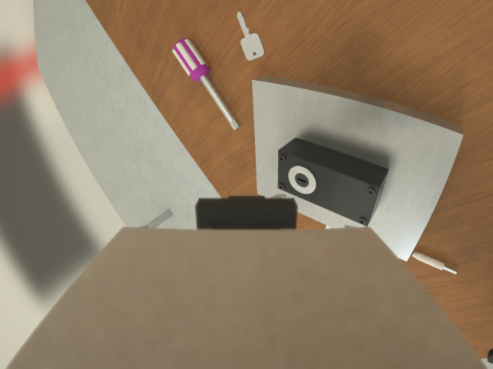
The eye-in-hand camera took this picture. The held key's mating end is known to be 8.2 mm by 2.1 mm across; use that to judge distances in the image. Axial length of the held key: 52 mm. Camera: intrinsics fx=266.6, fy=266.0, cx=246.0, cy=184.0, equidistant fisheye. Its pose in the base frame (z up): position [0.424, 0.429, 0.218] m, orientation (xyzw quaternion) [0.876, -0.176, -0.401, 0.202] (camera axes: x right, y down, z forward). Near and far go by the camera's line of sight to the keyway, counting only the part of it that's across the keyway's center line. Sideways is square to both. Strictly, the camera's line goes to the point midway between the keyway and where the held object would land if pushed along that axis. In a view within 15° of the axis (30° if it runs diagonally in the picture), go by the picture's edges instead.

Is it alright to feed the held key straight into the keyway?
Not yet. Tilt the held key's back end 12° down in the image and 13° away from the camera, pivoting on its tip. Twist it 11° clockwise, as seen from its back end. Shift the held key 0.8 mm down in the image and 4.2 mm away from the camera. Then guide it straight in.
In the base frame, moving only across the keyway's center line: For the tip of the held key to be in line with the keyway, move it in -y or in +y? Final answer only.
-y
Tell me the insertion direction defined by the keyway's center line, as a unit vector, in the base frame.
[0.00, 0.00, -1.00]
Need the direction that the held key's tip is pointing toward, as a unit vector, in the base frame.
[-0.11, -0.28, -0.95]
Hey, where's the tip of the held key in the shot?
(284, 195)
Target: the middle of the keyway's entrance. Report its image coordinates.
(301, 180)
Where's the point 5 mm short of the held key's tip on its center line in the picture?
(281, 197)
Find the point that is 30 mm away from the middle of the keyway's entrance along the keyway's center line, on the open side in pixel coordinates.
(282, 198)
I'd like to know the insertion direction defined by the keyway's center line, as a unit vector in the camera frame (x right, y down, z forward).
[0.63, -0.50, 0.60]
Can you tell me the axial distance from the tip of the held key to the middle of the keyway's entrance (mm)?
29.7 mm
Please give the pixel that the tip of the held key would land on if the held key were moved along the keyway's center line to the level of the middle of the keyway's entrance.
(303, 177)
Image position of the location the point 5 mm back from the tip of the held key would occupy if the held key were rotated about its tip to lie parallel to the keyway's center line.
(281, 198)
